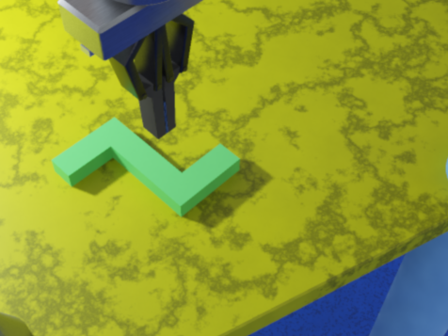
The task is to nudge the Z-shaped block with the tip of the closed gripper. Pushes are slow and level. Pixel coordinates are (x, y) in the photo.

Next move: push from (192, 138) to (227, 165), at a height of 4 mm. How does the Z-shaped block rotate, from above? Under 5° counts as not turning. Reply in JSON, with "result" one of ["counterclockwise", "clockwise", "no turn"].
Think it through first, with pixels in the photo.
In the photo, it goes mostly right.
The center of mass is at (146, 165).
The push's line passes above the center of mass.
Pushing right, above the center of mass, turns it clockwise.
Answer: {"result": "clockwise"}
